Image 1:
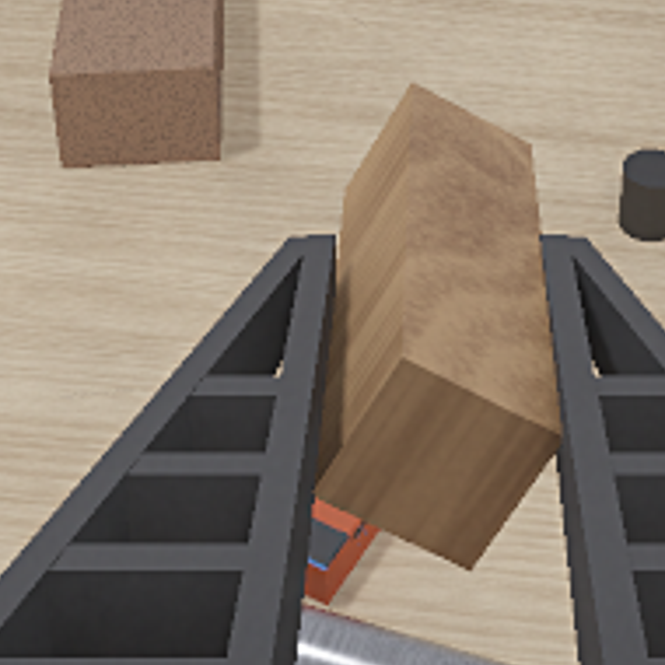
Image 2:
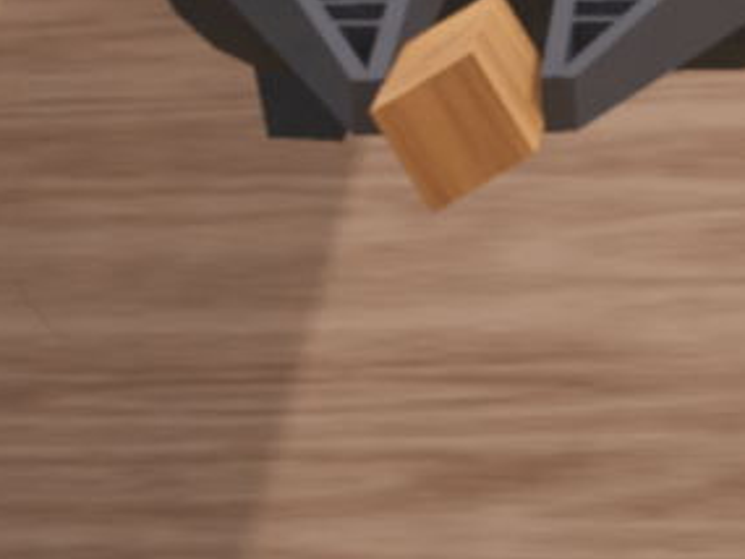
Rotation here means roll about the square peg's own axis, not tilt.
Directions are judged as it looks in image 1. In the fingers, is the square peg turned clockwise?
yes
